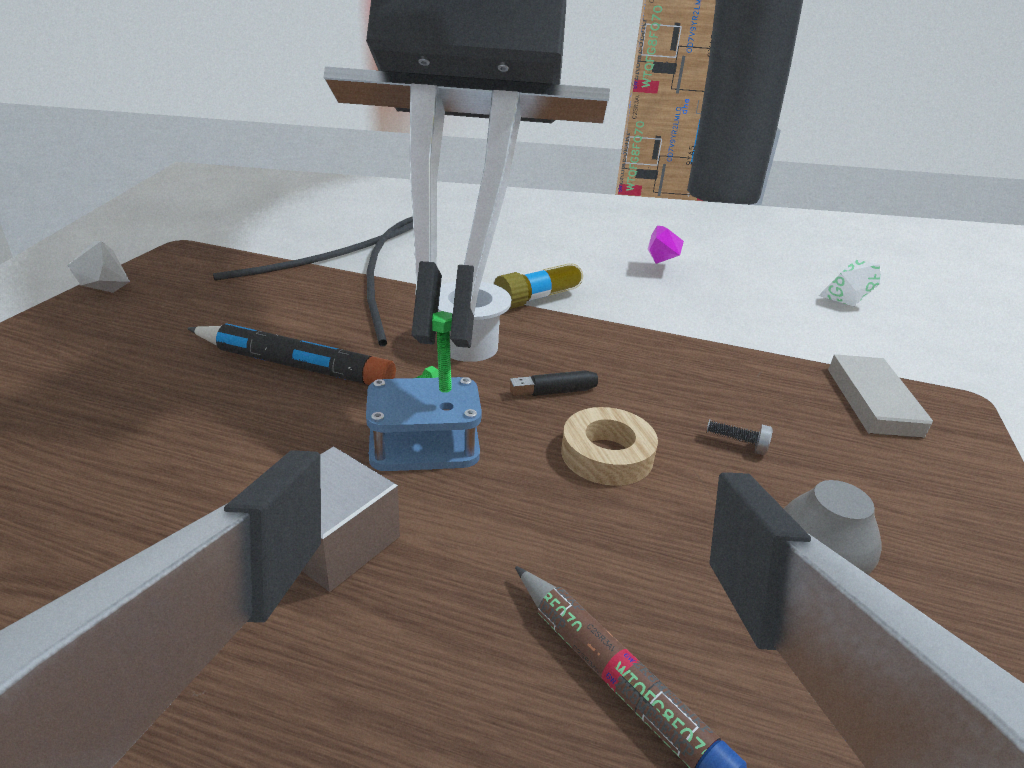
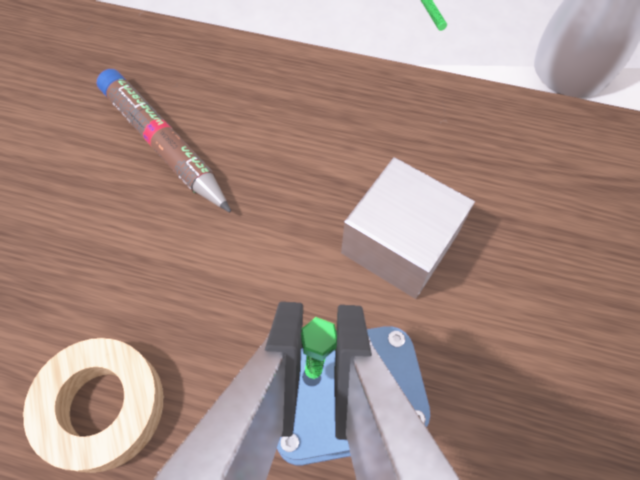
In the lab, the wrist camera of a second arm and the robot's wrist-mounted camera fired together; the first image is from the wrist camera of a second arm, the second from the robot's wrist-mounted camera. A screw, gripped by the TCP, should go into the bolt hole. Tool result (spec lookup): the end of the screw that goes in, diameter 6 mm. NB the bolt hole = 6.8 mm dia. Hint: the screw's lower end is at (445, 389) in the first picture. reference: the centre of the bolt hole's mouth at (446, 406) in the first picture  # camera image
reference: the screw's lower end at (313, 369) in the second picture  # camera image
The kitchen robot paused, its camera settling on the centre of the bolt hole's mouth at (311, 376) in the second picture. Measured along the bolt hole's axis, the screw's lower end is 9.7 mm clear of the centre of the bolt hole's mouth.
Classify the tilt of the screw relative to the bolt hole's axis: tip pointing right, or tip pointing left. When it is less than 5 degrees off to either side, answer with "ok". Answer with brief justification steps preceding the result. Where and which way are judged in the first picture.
Tip at (445, 389)
30 mm back along its center line: (443, 332)
If it were straight, that would be at (445, 333)
The difference has a component of 2.5 px left
At about 2.27 px/mm, that's 2.5 / 2.27 = 1.1 mm
Its back end leans asin(1.1 / 30) = 2° that way, so its tip points right
So: ok

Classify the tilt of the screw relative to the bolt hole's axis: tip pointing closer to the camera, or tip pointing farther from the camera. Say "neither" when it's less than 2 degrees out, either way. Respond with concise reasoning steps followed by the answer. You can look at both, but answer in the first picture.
If it were straight, the screw would be seen about 56° from end-on
It's seen about 57° from end-on
Its back end leans 57 - 56 = 1° farther from the camera, so its tip points closer to the camera
So: neither
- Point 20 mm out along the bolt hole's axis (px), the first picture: (446, 370)
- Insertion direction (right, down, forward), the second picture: [-0.01, 0.45, 0.89]
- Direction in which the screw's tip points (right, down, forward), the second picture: [-0.05, 0.45, 0.89]
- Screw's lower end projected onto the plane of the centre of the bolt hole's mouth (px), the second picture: (313, 376)
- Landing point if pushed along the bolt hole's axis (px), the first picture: (445, 406)

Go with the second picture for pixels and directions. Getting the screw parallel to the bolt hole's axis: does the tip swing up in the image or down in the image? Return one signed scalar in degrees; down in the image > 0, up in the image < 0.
0

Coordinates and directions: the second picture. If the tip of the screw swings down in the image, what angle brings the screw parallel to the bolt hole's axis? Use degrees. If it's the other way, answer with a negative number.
0
